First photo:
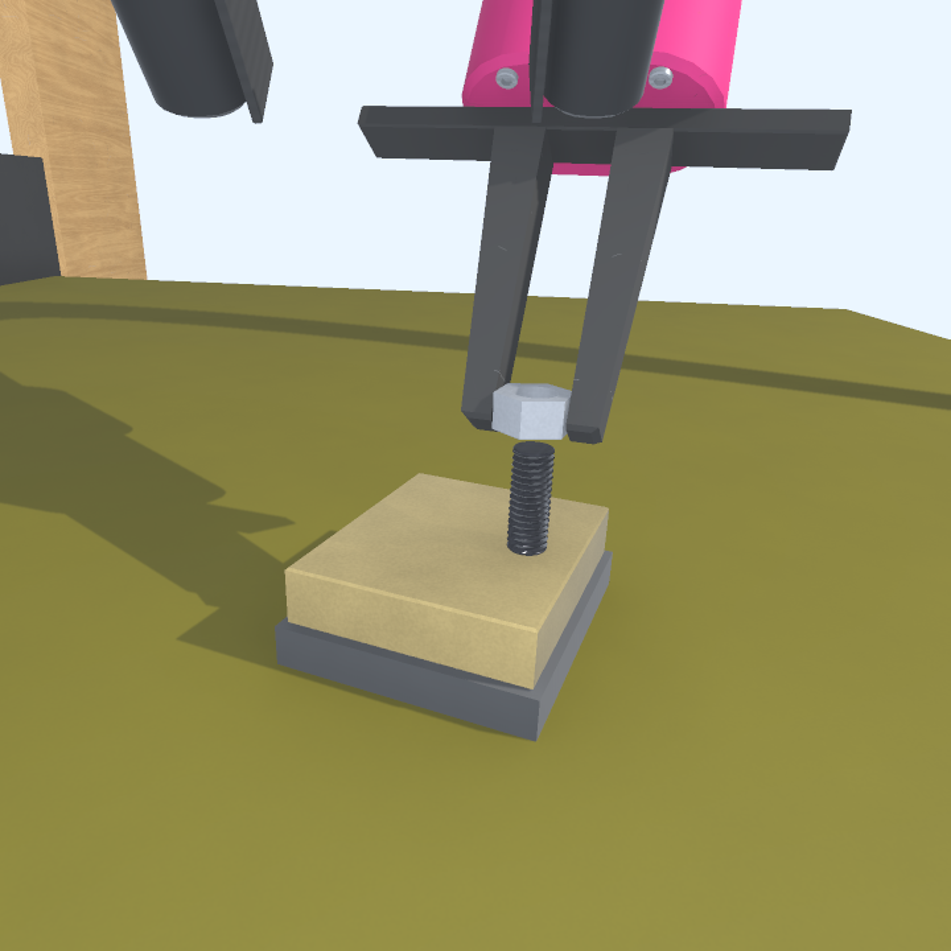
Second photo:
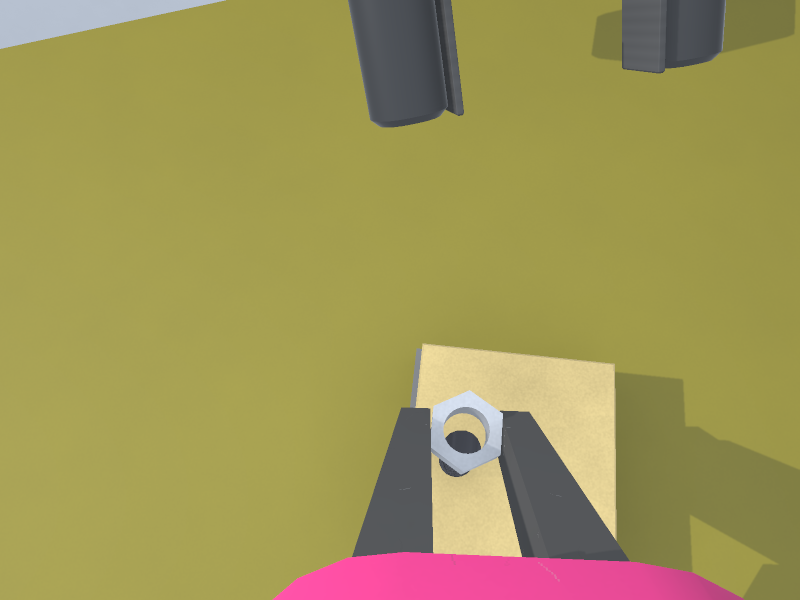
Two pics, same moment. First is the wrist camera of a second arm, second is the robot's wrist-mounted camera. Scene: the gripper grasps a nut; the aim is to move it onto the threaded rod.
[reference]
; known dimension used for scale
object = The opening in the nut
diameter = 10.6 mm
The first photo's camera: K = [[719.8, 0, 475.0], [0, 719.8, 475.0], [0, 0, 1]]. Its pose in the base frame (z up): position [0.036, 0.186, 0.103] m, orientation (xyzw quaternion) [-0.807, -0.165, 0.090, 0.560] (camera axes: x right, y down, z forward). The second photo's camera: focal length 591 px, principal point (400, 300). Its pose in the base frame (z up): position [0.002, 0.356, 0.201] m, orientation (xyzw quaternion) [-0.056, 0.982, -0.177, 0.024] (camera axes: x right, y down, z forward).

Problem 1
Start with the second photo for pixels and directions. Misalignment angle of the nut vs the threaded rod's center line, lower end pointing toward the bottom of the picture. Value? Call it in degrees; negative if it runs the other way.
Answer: 0
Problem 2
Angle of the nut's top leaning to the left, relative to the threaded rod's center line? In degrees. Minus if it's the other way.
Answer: 0
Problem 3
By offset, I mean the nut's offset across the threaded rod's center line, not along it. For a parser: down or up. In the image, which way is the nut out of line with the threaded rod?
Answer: up
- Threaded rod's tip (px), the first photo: (534, 447)
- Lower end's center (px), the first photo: (532, 429)
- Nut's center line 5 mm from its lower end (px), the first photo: (534, 407)
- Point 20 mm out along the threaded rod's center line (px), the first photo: (540, 361)
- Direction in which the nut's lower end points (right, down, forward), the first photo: [-0.04, 0.93, 0.36]
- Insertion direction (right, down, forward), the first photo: [-0.04, 0.93, 0.36]
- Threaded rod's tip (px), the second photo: (461, 449)
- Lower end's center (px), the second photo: (463, 435)
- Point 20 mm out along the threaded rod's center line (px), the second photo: (468, 439)
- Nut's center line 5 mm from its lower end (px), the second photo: (465, 432)
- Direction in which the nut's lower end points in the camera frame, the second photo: [0.03, 0.35, 0.94]
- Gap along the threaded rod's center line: 5.2 mm
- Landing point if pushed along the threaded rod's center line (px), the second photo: (462, 437)
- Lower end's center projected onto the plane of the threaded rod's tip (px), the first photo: (530, 451)
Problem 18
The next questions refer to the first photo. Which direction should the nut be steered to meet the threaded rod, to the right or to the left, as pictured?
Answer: It should be steered to the right.
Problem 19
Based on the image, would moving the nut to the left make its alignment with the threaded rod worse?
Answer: Yes
